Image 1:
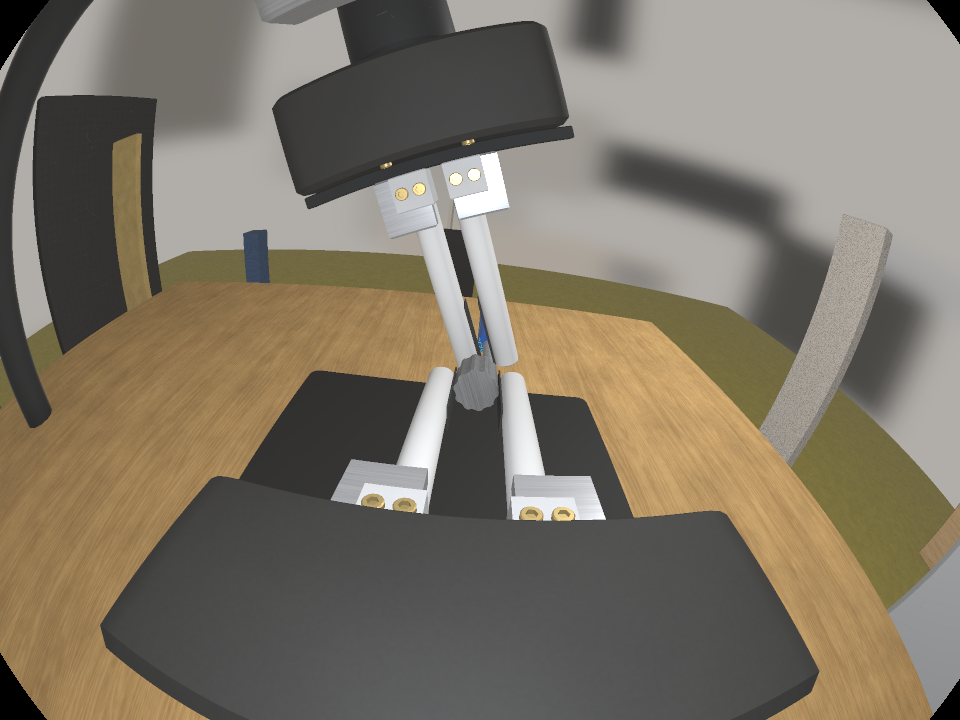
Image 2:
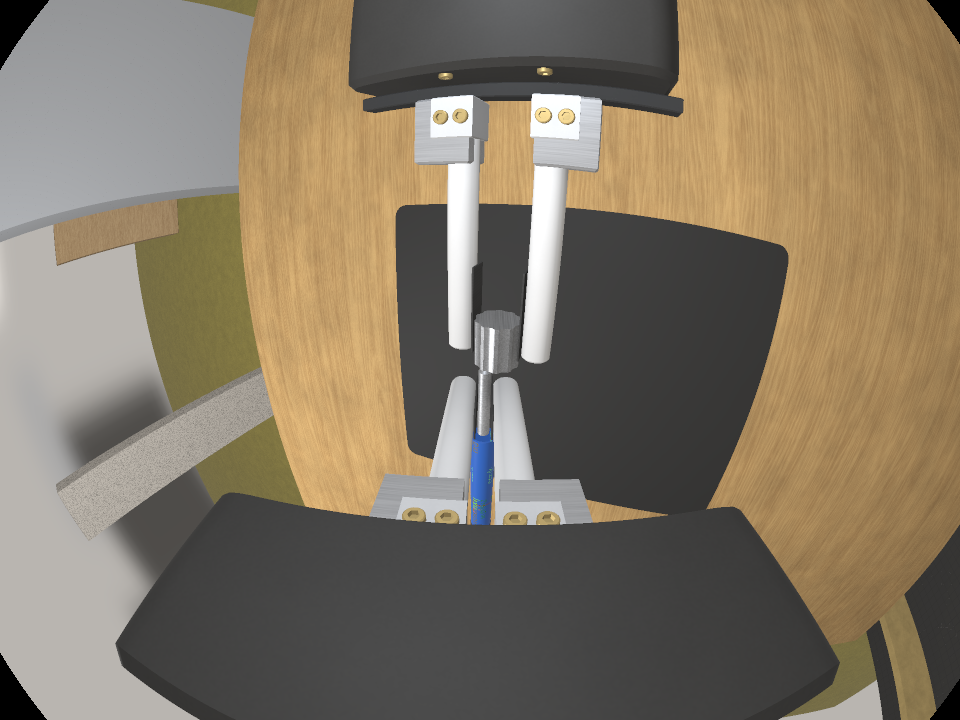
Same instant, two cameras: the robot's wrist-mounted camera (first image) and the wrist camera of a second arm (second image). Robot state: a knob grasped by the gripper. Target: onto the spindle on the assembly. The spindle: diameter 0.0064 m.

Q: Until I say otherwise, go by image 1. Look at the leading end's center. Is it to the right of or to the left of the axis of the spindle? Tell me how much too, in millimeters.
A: Left, 5.4 mm
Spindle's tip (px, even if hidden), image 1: [488, 370]
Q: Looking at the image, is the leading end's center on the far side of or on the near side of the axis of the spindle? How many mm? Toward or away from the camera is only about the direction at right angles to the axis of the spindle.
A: Near side, 0.1 mm
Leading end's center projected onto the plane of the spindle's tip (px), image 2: [496, 370]
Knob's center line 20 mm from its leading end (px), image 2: [498, 322]
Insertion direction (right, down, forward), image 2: [-0.03, 0.86, 0.50]
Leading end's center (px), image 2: [496, 361]
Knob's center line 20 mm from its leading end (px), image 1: [476, 389]
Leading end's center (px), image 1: [477, 373]
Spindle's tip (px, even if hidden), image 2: [485, 368]
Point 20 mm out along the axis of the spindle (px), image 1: [488, 386]
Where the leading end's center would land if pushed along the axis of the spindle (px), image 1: [477, 369]
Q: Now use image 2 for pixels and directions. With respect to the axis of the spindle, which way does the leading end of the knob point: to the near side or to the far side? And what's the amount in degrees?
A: Far side, 1 degree
